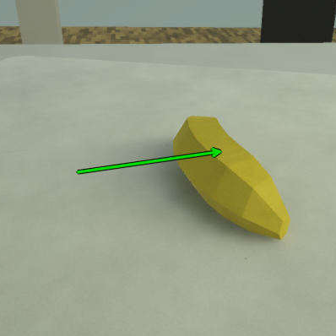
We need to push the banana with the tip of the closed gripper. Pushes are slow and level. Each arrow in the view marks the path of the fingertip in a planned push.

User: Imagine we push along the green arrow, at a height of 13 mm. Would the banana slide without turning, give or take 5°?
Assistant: No.
